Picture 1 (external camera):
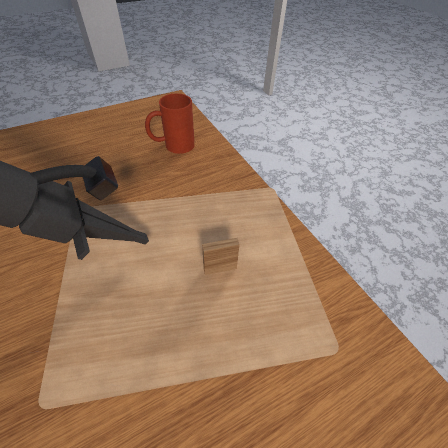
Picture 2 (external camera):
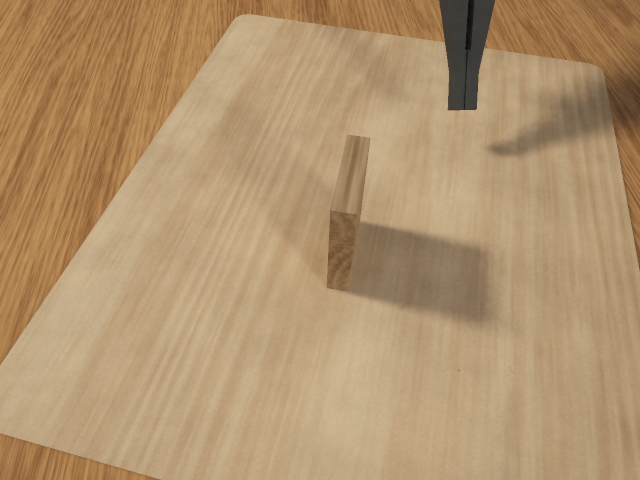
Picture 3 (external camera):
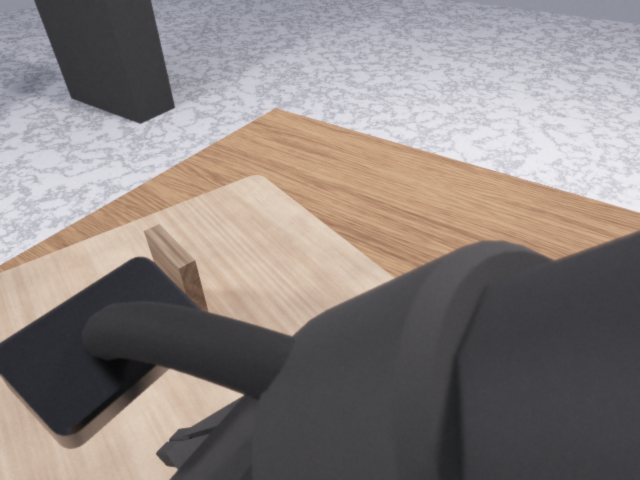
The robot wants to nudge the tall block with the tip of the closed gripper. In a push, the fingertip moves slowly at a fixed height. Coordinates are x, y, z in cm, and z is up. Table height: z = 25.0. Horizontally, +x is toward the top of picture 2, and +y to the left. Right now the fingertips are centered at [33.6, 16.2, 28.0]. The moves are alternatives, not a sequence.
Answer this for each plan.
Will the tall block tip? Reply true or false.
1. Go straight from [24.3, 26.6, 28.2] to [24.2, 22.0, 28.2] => true
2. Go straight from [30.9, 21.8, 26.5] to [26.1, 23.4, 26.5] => false
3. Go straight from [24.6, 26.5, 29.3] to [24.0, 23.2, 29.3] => true
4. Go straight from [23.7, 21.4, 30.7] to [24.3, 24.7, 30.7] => true
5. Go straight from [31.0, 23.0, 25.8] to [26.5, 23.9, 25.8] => false
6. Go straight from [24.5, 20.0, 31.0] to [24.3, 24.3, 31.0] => true
